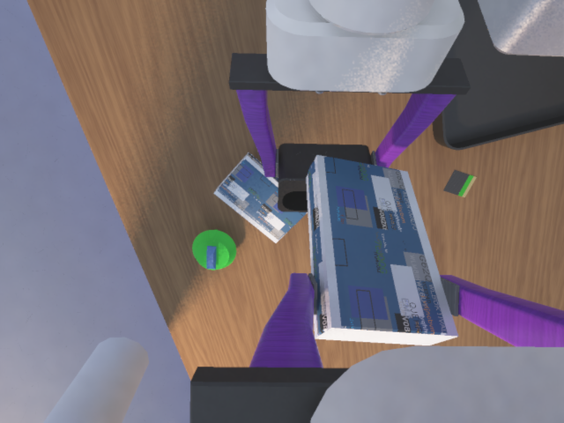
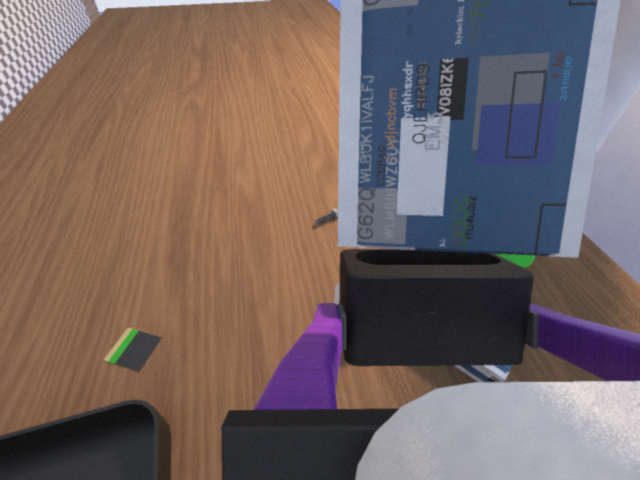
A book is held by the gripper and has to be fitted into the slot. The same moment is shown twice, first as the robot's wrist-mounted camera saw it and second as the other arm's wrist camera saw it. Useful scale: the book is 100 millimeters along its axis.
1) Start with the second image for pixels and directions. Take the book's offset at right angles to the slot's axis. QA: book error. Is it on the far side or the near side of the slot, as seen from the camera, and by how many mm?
Near side, 58 mm
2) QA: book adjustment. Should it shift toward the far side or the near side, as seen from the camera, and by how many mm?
Far side, 58 mm
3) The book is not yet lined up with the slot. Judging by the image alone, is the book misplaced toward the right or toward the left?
Toward the right
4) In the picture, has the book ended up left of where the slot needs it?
No
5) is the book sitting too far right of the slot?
yes
